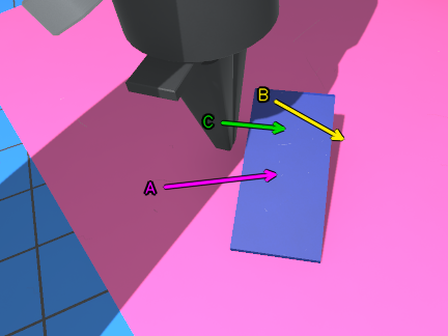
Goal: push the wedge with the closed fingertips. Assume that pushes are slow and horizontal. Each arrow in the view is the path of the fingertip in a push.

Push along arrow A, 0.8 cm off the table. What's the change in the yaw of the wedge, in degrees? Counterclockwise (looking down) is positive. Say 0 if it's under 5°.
6
